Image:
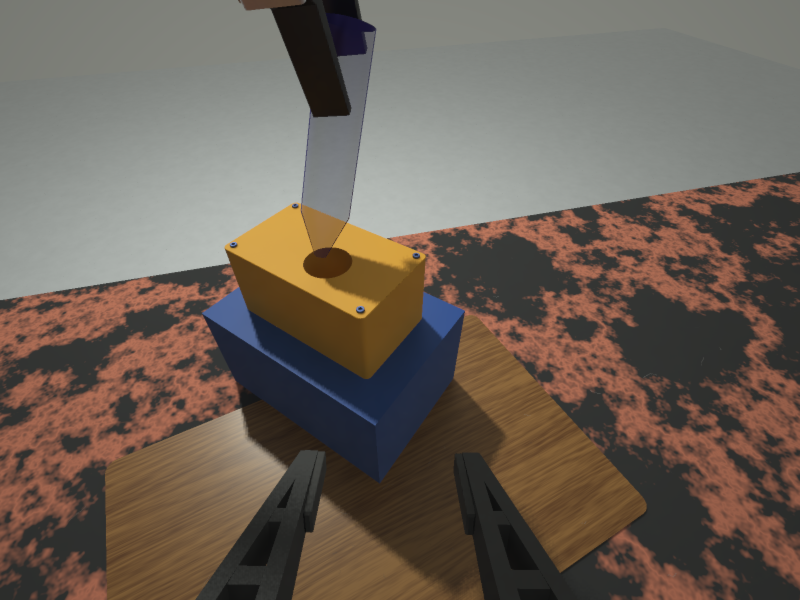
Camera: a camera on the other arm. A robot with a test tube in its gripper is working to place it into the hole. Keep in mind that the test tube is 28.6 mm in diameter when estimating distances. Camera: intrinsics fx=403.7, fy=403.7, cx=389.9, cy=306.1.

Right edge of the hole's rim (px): (352, 258)
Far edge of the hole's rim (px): (325, 247)
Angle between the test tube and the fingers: 43°

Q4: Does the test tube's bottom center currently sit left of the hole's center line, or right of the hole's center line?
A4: Left
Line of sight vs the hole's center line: 52°

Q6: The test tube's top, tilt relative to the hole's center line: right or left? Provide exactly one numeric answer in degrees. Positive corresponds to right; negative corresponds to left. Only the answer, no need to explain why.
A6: 15

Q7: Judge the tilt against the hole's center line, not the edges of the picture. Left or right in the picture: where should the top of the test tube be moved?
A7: Left
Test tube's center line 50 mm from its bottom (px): (330, 171)
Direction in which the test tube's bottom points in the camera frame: [-0.18, 0.90, 0.39]
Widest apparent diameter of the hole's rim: 49 px
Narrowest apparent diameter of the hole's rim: 31 px

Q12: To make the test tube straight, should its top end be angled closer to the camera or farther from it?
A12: It should be angled closer to the camera.
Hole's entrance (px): (327, 262)
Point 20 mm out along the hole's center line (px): (323, 235)
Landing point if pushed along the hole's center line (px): (321, 261)
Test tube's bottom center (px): (320, 255)
